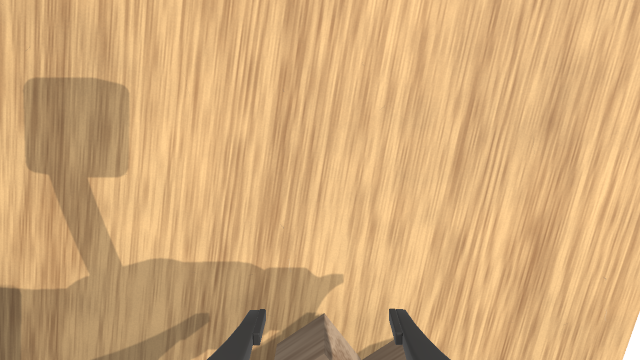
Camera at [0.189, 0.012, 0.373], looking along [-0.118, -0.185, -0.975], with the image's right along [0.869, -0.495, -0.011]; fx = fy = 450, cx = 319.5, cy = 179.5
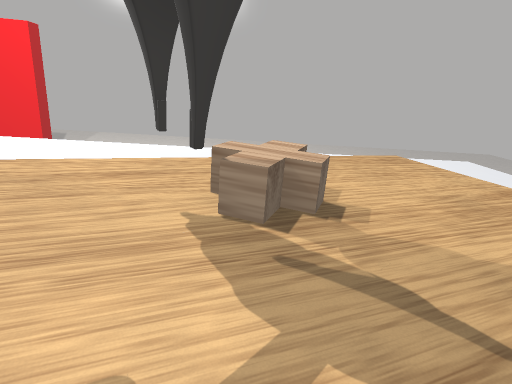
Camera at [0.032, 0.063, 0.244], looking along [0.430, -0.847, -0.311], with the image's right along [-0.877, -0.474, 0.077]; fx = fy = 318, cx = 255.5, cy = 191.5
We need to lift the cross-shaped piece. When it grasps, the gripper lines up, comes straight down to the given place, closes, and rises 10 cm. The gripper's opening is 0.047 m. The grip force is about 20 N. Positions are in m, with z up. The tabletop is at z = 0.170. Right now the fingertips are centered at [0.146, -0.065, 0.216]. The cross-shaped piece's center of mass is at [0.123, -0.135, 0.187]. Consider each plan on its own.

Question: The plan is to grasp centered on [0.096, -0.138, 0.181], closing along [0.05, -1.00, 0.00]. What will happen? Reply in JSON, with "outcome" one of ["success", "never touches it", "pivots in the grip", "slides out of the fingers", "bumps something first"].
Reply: {"outcome": "success"}

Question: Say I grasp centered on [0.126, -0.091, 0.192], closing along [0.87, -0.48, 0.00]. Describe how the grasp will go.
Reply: It slips out as the fingers close.

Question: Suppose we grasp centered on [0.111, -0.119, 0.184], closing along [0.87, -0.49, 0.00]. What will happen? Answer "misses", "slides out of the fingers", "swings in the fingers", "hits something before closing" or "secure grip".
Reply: hits something before closing

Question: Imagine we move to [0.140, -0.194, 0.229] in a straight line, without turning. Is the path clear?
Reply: Yes.

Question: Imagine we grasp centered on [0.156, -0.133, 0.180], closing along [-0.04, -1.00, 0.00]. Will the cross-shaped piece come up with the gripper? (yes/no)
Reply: yes

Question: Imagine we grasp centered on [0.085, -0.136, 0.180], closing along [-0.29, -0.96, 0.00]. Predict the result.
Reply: It slips out as the fingers close.

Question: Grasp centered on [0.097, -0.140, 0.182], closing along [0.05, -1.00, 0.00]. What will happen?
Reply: It's held firmly, and lifts cleanly.

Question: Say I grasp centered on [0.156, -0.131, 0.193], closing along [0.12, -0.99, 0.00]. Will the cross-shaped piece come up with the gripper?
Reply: Yes

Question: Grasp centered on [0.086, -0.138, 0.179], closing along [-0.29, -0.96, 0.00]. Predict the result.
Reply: It slips out as the fingers close.

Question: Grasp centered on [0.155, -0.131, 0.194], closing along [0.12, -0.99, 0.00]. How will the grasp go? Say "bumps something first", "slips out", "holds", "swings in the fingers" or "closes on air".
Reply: holds
